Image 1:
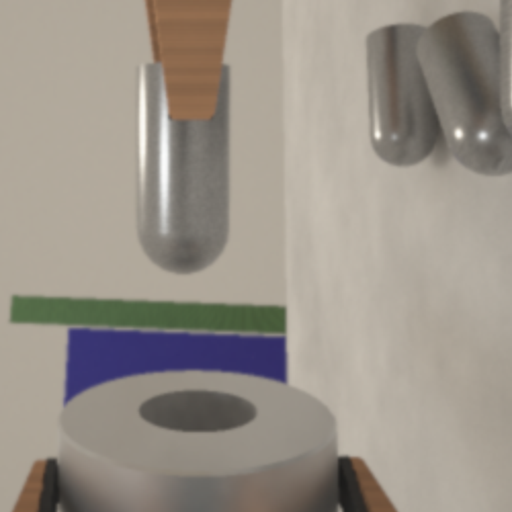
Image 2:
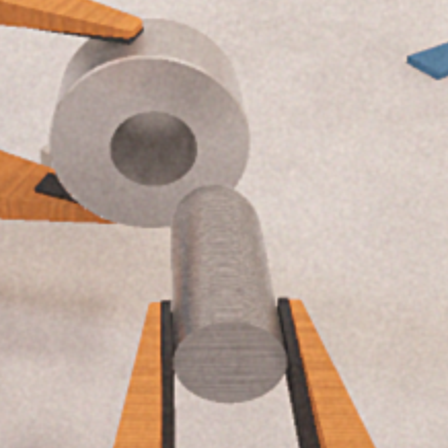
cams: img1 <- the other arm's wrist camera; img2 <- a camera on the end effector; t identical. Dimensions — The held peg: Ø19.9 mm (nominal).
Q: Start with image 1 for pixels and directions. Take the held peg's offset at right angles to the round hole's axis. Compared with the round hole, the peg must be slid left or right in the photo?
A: Right
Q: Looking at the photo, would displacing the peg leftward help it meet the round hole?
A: No
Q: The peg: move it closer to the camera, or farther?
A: Closer
